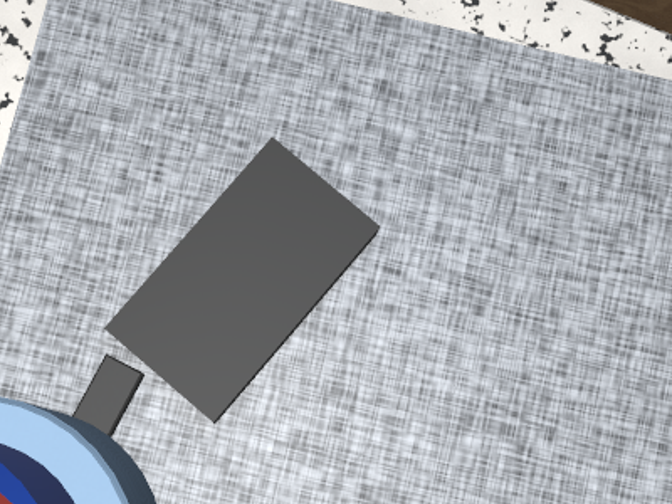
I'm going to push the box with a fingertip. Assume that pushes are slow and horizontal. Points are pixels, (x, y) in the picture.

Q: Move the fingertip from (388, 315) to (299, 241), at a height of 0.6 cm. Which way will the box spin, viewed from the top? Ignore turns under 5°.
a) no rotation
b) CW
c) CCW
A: c

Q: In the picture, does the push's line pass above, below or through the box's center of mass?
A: Above it
